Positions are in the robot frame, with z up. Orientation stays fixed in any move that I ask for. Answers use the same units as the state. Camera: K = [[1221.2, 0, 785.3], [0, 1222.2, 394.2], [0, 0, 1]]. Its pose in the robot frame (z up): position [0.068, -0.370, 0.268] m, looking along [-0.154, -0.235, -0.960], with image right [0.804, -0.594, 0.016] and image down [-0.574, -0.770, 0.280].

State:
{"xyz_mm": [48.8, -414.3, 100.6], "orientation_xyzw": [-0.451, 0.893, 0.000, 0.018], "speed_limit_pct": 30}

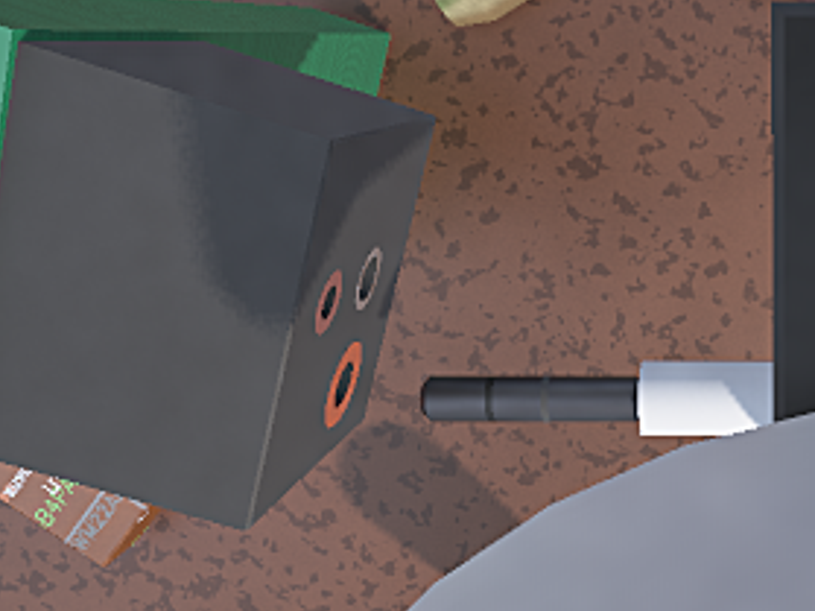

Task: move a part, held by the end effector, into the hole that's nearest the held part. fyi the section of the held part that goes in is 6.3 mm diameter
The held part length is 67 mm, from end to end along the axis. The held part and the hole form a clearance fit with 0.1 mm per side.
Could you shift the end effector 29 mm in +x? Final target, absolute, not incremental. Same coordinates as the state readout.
[77.8, -414.3, 100.6]
